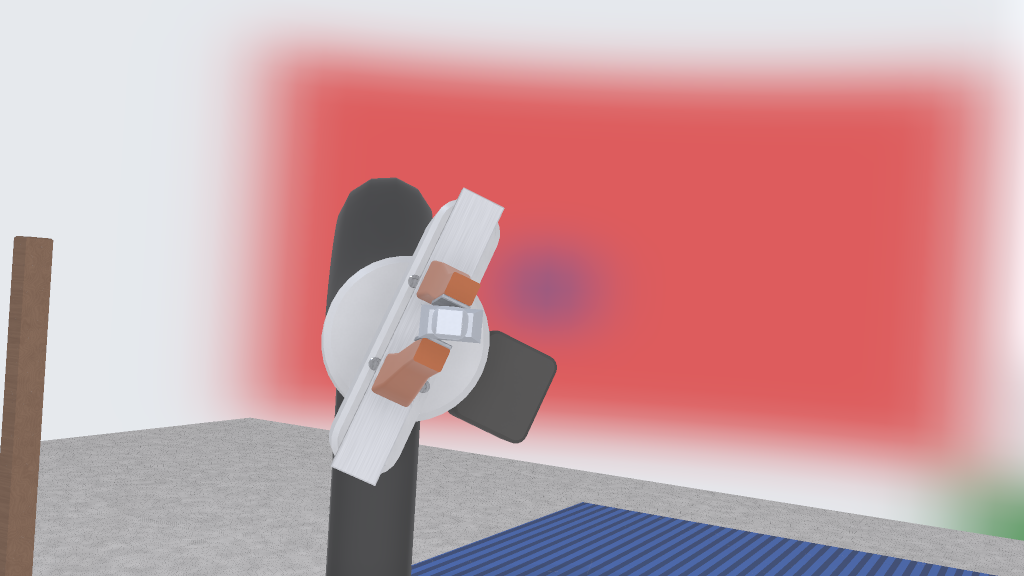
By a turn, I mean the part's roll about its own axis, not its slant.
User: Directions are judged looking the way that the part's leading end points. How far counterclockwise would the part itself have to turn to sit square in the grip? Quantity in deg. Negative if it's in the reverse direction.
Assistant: 20
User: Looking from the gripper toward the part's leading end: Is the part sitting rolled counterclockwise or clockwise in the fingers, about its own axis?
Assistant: clockwise
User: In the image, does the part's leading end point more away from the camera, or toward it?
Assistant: toward
